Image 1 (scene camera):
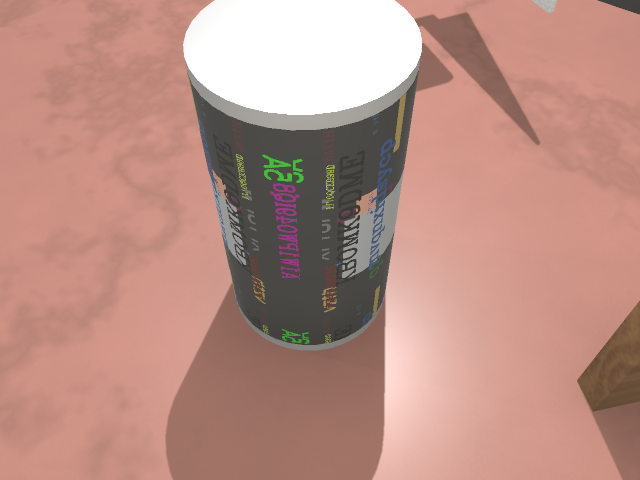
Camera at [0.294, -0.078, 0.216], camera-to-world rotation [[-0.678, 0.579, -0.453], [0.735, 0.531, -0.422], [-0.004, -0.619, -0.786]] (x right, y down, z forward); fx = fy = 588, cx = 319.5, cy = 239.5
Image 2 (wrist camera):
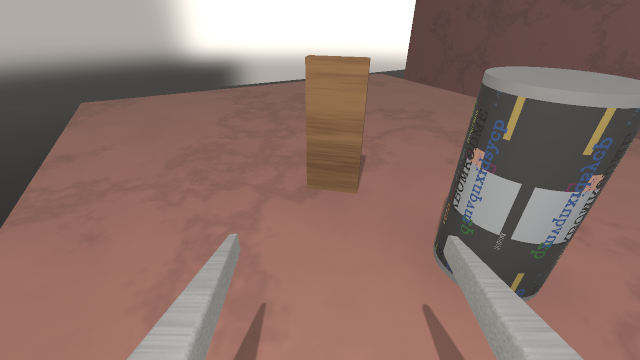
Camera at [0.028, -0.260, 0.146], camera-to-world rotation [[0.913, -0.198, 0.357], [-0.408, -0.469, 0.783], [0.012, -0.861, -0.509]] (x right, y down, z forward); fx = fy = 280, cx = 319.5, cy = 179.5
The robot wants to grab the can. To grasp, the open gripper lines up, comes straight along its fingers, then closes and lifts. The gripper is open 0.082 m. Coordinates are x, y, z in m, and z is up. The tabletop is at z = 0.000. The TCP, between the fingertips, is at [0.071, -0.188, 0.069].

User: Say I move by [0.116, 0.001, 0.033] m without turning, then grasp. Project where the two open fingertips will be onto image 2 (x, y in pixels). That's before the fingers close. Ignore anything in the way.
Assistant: [471, 124] and [639, 126]

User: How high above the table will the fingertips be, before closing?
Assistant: 0.101 m

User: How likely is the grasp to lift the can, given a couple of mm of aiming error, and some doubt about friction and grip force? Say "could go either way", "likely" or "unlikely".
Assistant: likely

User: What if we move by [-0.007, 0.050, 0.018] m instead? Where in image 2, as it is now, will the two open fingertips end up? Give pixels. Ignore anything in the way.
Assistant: [200, 153] and [366, 155]

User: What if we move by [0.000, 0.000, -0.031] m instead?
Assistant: [248, 292] and [429, 294]
